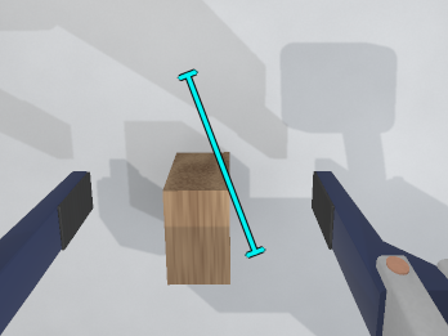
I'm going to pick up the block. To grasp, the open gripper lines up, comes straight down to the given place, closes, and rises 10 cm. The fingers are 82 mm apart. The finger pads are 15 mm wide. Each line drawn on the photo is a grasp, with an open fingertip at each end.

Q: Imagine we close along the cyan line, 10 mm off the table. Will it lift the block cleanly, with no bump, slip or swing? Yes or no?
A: No
